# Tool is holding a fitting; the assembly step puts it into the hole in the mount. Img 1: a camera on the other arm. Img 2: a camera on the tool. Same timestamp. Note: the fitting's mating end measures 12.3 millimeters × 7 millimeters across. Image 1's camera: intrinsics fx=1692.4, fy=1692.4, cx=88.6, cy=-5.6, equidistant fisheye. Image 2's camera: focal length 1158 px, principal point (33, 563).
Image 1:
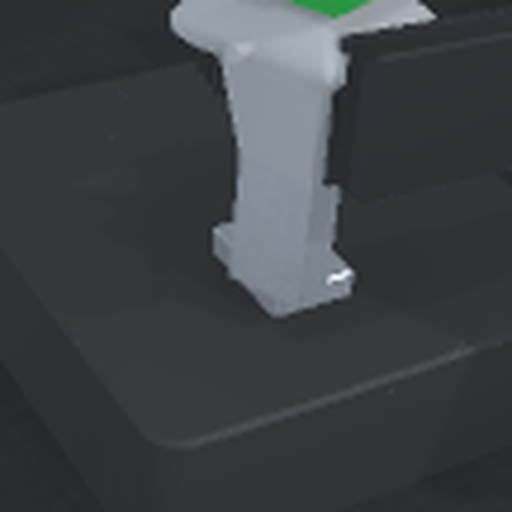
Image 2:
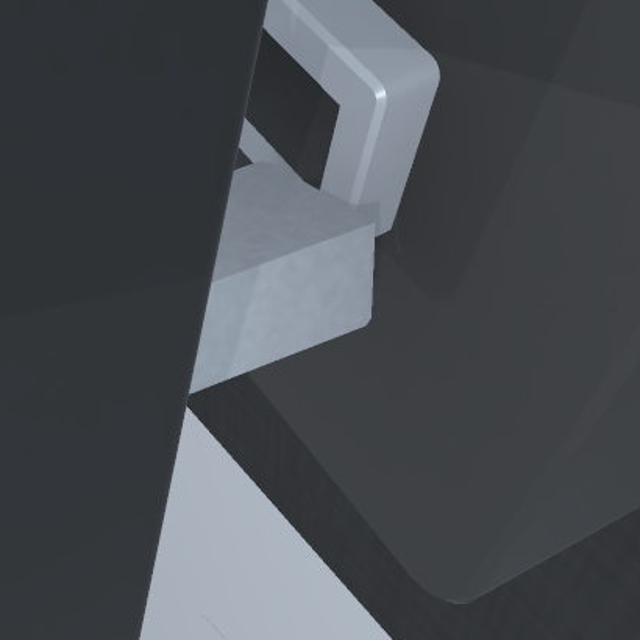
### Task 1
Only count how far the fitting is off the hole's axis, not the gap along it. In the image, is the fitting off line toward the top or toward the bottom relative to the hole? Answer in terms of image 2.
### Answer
Toward the bottom
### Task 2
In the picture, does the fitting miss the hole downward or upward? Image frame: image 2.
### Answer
It misses downward in the picture.
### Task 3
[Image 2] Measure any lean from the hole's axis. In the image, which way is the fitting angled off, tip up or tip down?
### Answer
Tip down
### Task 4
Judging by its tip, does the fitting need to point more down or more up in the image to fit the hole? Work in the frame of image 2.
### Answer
up
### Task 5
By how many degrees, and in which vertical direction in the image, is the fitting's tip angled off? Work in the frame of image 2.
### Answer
5° down
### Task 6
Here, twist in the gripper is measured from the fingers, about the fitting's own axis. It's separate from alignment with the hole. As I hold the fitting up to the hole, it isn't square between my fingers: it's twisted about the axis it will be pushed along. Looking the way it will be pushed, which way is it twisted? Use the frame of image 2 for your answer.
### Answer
Counterclockwise
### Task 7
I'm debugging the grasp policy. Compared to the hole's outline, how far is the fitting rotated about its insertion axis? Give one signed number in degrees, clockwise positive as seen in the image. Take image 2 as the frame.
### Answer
-22°
